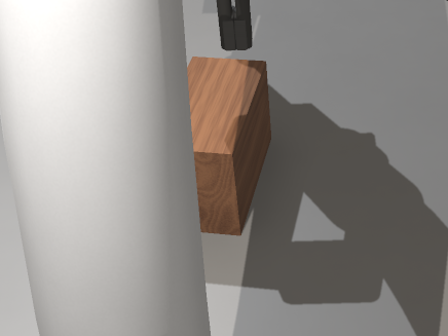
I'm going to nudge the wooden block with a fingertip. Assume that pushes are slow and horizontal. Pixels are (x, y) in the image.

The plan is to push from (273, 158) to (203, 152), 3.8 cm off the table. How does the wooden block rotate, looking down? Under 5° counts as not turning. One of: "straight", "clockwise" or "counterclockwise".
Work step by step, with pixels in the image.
In the image, it goes mostly left.
The center of mass is at (215, 142).
The push's line passes below the center of mass.
Pushing left, below the center of mass, turns it clockwise.
Answer: clockwise
